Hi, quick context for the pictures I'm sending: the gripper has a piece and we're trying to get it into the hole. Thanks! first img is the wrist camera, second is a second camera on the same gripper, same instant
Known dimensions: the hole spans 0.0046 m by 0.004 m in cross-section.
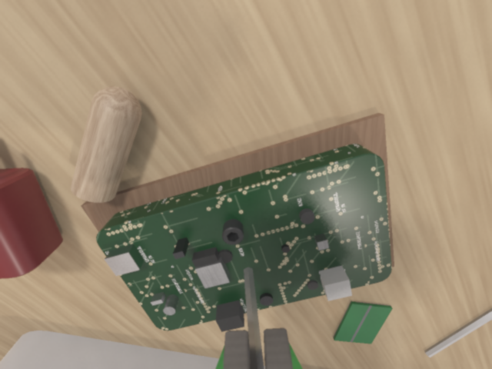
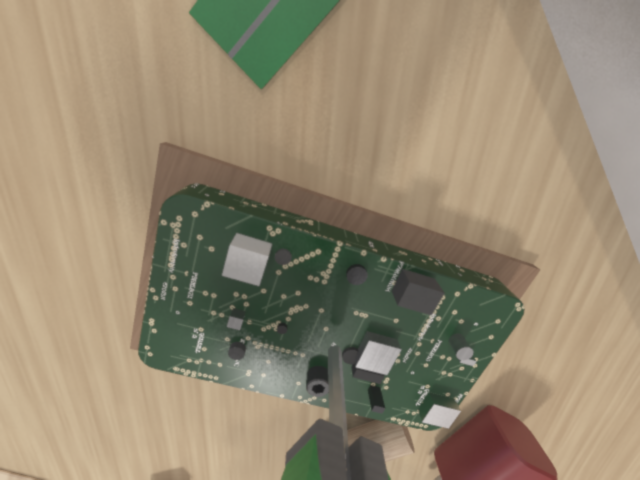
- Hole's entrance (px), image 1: (232, 237)
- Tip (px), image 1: (248, 270)
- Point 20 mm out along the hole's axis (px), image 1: (230, 279)
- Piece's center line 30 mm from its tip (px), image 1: (255, 349)
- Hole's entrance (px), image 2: (318, 388)
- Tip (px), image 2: (334, 349)
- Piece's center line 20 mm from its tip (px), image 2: (337, 406)
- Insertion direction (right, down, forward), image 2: [-0.02, -0.40, 0.92]
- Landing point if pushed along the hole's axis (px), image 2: (334, 349)
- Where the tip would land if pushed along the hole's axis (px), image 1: (248, 270)
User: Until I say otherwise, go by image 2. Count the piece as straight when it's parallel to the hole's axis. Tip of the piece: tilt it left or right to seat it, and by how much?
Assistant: Left by 2°
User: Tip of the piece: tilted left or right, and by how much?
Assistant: Right by 2°
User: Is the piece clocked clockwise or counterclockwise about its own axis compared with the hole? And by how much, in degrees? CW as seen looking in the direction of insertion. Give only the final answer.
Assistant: Clockwise, 14°
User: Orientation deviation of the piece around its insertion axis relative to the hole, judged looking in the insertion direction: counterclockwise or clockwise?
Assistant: clockwise
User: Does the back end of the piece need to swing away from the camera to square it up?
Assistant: Yes
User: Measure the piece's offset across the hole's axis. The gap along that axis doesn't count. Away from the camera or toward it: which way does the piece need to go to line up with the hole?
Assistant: away
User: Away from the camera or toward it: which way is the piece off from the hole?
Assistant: toward
